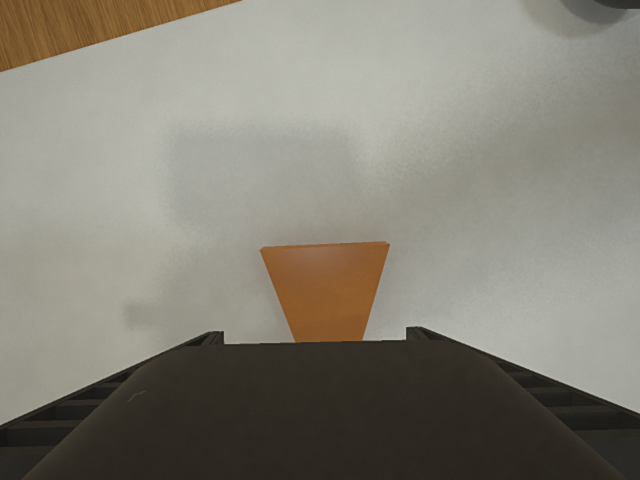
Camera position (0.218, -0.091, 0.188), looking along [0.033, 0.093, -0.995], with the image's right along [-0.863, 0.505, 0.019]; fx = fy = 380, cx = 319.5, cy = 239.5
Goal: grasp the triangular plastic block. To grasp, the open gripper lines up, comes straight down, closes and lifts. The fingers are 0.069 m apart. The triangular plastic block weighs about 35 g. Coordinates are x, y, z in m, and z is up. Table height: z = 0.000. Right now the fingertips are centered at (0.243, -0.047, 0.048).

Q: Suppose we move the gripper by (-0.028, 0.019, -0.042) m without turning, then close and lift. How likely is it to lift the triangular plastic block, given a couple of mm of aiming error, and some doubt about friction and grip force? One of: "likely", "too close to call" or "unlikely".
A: unlikely

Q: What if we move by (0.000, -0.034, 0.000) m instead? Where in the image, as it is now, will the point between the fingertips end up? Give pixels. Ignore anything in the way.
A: (269, 260)

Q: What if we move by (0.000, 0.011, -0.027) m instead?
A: (327, 335)

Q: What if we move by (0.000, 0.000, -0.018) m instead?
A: (315, 321)

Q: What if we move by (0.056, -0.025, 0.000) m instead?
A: (154, 353)
